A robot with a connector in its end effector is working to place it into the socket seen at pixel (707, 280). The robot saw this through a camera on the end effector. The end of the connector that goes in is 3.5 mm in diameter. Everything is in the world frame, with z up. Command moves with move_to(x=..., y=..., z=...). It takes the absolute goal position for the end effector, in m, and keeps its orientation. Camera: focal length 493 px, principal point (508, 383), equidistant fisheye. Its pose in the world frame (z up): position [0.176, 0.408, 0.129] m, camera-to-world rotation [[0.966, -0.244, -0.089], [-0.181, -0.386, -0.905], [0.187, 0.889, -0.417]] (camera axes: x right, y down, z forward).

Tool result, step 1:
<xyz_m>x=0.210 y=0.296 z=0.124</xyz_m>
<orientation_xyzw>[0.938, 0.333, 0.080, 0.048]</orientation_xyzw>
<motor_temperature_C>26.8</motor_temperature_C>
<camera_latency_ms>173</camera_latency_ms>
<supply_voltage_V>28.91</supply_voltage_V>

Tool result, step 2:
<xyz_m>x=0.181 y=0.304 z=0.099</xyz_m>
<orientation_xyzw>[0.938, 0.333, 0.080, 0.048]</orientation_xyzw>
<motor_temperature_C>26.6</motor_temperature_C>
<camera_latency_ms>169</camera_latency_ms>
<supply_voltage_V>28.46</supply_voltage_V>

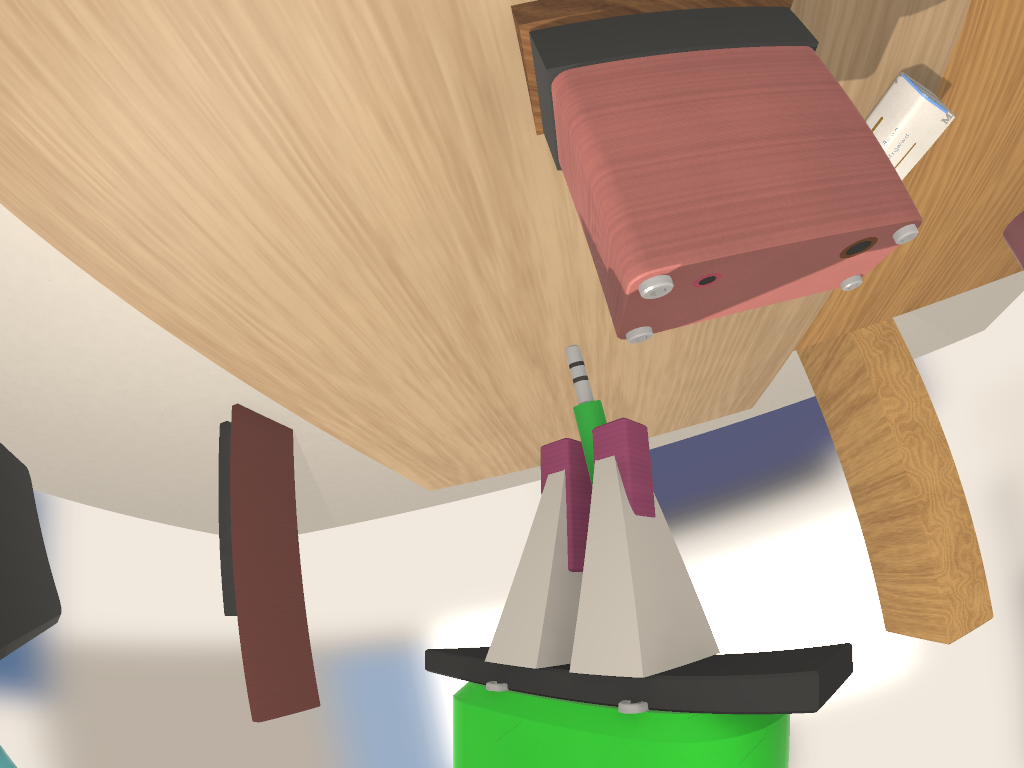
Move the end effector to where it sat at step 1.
move_to(x=0.210, y=0.296, z=0.124)
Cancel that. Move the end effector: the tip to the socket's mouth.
move_to(x=0.211, y=0.322, z=0.101)
